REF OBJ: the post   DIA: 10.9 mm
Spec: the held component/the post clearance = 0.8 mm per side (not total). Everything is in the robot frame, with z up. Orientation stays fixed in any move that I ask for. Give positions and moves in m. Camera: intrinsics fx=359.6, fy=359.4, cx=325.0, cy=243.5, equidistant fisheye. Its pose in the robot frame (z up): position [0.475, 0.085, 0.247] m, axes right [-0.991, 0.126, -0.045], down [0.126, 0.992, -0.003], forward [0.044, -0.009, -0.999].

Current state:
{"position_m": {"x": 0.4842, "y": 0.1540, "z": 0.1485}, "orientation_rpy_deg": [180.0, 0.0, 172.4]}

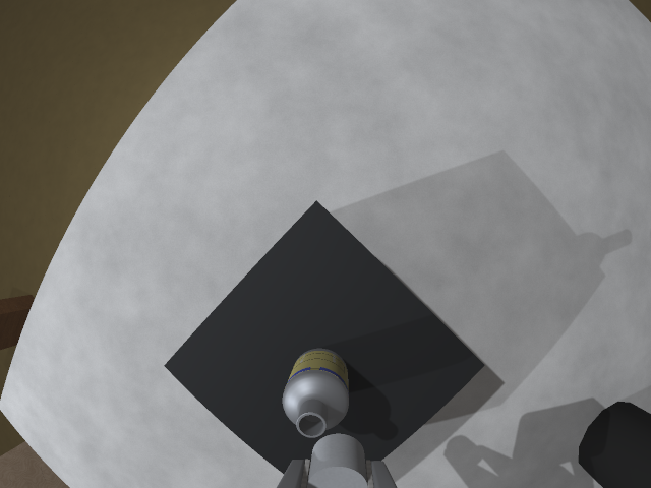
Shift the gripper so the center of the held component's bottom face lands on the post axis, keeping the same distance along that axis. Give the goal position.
{"x": 0.4933, "y": 0.1480, "z": 0.1485}
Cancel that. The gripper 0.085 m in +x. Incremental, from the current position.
{"x": 0.0850, "y": 0.0000, "z": 0.0000}
